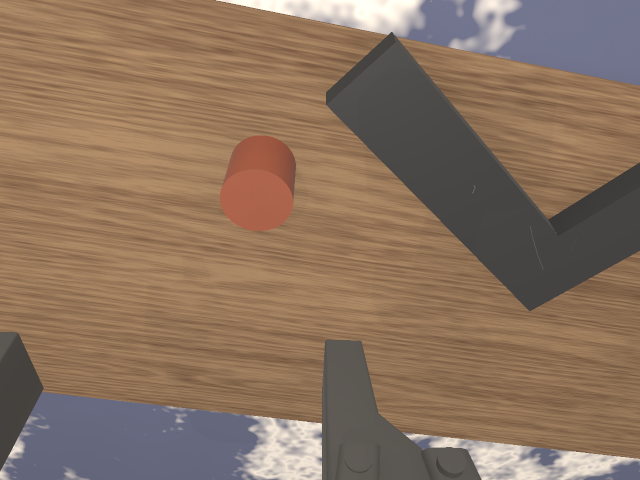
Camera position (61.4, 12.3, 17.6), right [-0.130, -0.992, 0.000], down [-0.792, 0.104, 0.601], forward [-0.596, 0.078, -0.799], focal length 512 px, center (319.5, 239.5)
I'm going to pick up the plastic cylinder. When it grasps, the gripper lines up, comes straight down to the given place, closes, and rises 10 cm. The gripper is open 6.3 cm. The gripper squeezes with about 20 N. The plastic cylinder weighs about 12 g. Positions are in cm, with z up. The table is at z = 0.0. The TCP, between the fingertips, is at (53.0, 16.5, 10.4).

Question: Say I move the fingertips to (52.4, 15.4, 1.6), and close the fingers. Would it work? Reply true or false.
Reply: true

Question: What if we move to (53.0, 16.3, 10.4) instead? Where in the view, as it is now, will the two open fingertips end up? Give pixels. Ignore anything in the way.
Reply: (42, 361) and (333, 368)
